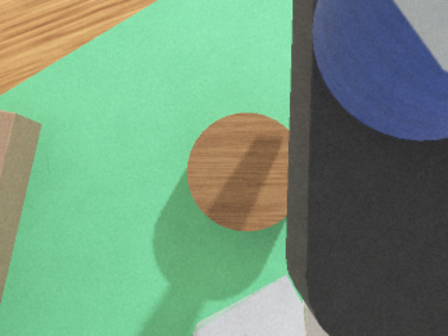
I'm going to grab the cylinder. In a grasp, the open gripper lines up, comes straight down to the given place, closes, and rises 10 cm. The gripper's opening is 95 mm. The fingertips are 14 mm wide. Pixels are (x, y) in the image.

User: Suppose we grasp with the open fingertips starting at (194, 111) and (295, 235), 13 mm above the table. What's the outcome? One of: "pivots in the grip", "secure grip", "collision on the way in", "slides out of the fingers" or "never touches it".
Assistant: secure grip
